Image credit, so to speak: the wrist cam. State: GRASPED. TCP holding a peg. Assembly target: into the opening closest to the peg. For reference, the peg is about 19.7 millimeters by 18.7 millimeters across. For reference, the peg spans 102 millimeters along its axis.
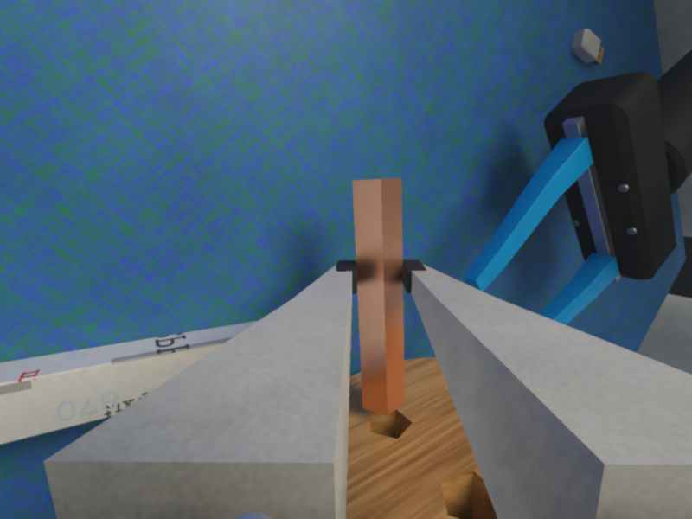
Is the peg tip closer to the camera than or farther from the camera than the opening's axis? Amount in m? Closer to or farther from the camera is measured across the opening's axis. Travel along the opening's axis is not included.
0.0061 m farther
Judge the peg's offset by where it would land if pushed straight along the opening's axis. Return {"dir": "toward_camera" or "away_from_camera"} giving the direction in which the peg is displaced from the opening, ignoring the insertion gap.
{"dir": "away_from_camera"}
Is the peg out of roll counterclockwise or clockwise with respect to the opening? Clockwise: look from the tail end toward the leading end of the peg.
clockwise
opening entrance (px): (389, 422)
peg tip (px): (382, 401)
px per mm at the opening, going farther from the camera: 1.5
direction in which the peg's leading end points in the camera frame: [0.05, 0.97, 0.22]
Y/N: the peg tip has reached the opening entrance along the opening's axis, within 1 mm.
no
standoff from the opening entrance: 0.0065 m
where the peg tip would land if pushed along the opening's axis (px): (382, 413)
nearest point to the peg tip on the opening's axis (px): (388, 410)
